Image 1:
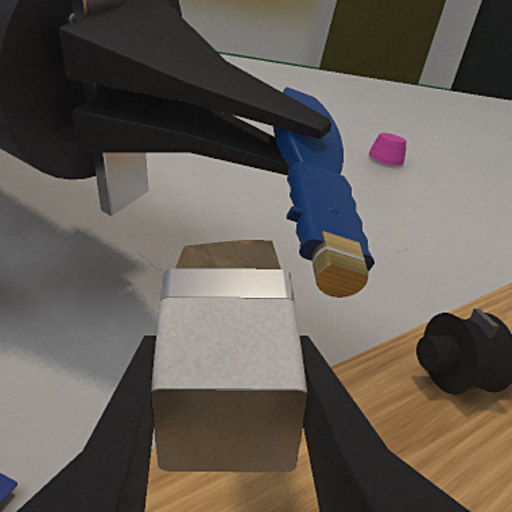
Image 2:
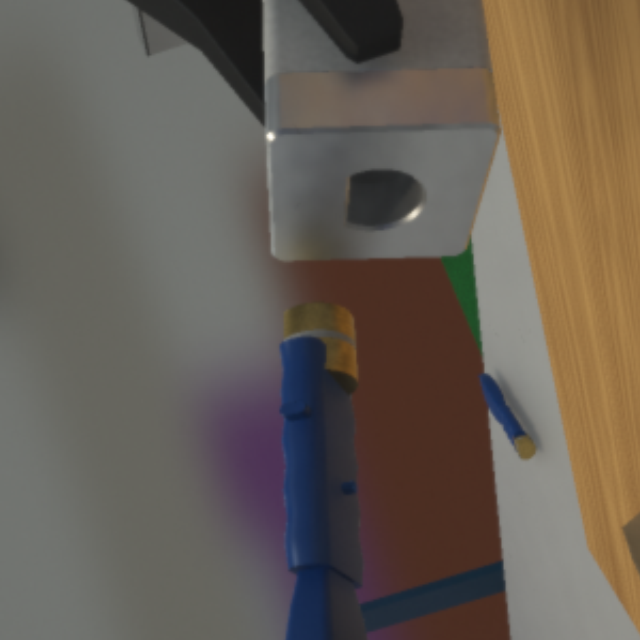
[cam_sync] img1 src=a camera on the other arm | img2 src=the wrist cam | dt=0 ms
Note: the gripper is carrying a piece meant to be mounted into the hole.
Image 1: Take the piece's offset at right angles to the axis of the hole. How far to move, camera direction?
2.6 mm away from the camera.
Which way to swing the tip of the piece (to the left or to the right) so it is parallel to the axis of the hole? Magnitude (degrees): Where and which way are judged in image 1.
0°
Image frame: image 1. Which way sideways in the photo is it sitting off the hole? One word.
right
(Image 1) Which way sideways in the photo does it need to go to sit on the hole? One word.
left
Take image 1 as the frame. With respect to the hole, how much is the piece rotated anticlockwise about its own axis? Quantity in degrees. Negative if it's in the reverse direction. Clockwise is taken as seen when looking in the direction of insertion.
+22
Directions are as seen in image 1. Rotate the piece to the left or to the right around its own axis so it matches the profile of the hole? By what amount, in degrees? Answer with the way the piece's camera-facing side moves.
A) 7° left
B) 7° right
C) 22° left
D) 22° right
C
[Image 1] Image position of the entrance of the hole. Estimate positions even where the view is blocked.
[225, 311]
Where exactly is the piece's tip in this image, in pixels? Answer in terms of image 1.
[342, 280]
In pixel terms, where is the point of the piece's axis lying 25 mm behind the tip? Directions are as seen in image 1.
[322, 195]
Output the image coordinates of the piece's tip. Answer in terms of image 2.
[315, 320]
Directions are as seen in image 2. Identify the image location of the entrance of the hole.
[376, 201]
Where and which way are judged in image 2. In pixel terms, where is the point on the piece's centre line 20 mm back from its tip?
[322, 474]
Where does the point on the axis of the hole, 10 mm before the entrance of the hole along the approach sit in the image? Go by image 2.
[382, 285]
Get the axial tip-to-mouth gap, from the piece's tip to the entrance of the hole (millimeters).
2.2
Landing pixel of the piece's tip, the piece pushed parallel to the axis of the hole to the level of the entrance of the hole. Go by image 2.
[314, 305]
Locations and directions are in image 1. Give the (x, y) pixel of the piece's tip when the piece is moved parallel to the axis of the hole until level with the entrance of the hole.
[344, 288]
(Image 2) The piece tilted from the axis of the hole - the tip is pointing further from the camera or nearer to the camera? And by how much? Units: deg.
0°
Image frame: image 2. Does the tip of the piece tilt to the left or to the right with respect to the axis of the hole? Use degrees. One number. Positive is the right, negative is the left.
0
